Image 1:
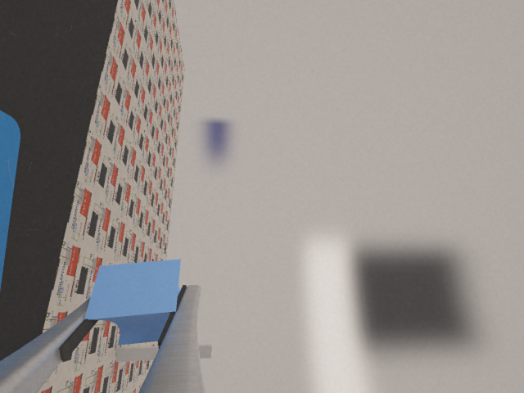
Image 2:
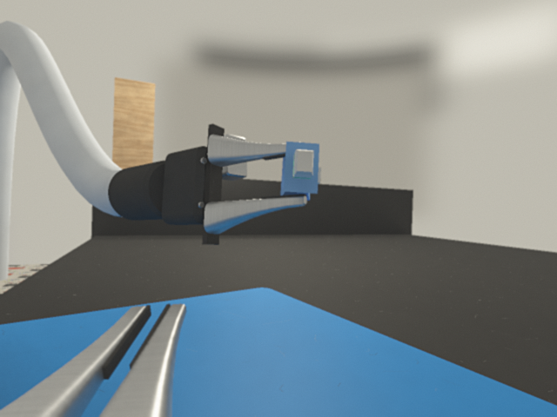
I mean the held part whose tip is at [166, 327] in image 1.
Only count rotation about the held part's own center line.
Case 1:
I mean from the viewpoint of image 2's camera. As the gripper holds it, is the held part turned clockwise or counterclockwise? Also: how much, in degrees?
2 degrees clockwise
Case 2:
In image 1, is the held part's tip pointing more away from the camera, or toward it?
Away
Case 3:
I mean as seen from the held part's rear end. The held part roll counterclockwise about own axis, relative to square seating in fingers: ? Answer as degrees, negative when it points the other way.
2
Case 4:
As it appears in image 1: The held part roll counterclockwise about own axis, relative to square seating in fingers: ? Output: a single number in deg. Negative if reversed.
2
